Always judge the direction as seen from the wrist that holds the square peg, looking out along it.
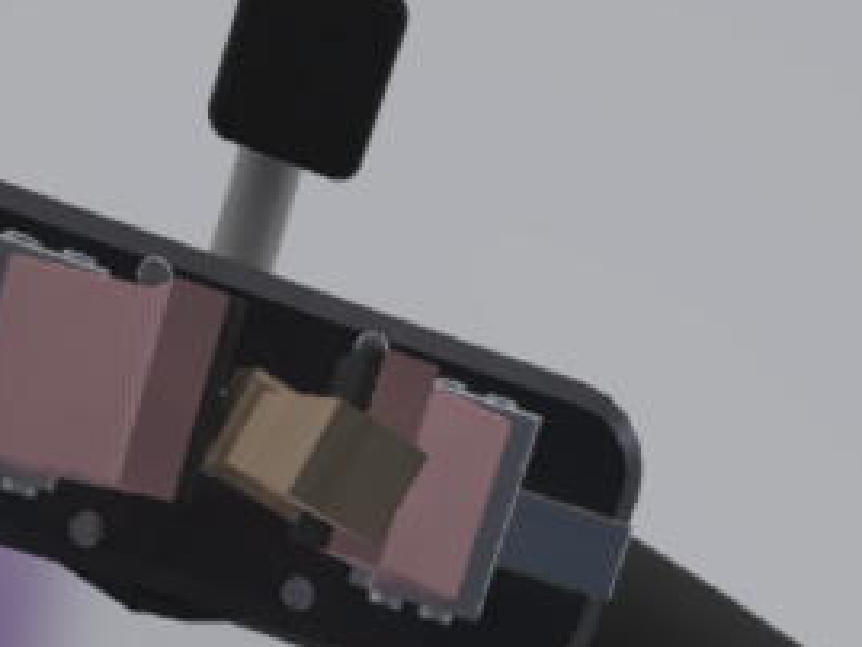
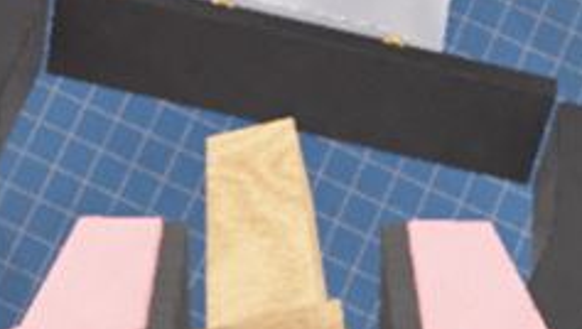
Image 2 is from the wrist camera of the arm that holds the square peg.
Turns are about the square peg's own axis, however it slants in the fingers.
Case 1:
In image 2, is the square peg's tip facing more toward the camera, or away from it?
Away

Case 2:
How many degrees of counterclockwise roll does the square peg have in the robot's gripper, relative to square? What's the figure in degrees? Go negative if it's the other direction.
13.4

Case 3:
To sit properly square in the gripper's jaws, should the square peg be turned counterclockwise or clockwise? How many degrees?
Clockwise, 13.4°
